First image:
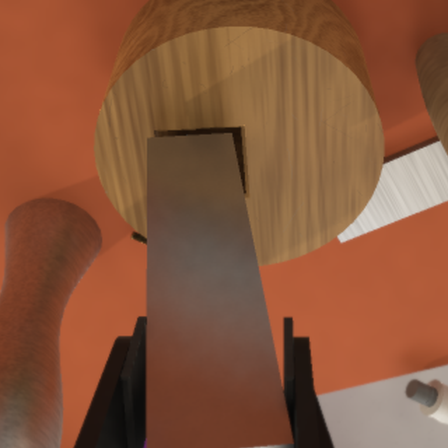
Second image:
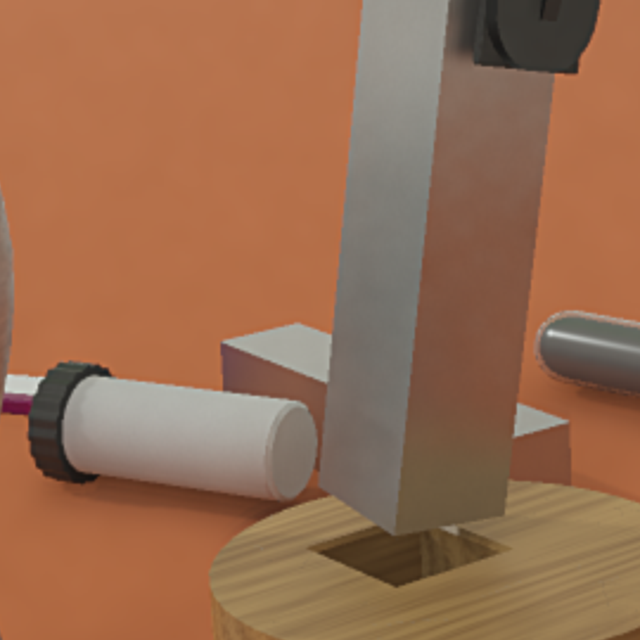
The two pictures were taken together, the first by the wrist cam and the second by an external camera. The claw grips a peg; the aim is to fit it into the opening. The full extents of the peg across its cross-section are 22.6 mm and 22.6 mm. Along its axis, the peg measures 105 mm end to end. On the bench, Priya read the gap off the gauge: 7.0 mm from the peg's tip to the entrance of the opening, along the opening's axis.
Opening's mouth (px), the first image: (203, 165)
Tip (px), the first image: (191, 171)
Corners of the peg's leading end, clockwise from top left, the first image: (147, 137), (231, 132), (233, 203), (152, 209)
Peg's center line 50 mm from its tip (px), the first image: (202, 286)
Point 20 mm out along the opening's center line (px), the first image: (199, 208)
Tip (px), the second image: (410, 500)
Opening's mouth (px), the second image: (408, 548)
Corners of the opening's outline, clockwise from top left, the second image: (313, 547), (419, 514), (505, 548), (397, 584)
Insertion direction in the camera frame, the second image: [0.05, 0.97, 0.24]
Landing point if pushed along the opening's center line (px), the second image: (412, 540)
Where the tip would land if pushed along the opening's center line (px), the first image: (193, 157)
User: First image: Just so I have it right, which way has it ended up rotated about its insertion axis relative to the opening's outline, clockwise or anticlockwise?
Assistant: Clockwise
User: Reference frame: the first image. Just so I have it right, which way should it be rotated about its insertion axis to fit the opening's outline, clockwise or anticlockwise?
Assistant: Anticlockwise
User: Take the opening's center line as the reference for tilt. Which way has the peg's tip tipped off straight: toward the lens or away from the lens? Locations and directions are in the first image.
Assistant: Away from the lens, by 6°.
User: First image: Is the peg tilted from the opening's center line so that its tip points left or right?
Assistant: Left
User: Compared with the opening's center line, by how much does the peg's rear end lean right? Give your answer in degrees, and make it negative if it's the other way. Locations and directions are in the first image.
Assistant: 6
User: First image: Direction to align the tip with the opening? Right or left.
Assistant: Right
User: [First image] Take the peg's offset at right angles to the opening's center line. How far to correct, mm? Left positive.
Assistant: -3 mm
